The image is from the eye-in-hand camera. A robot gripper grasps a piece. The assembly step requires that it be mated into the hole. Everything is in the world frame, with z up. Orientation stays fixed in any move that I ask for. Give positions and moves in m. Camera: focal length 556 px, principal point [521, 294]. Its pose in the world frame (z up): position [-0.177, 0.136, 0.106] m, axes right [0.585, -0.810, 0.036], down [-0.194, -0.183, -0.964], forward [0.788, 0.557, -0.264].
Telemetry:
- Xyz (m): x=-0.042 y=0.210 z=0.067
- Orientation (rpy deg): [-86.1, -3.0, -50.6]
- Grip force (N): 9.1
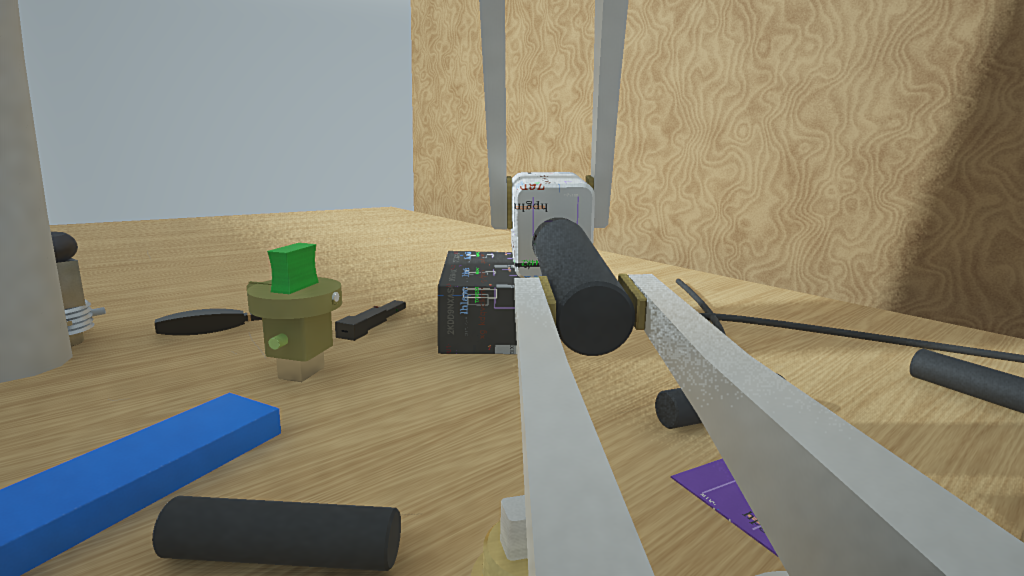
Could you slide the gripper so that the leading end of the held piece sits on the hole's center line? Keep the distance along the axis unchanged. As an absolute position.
x=-0.042 y=0.210 z=0.065
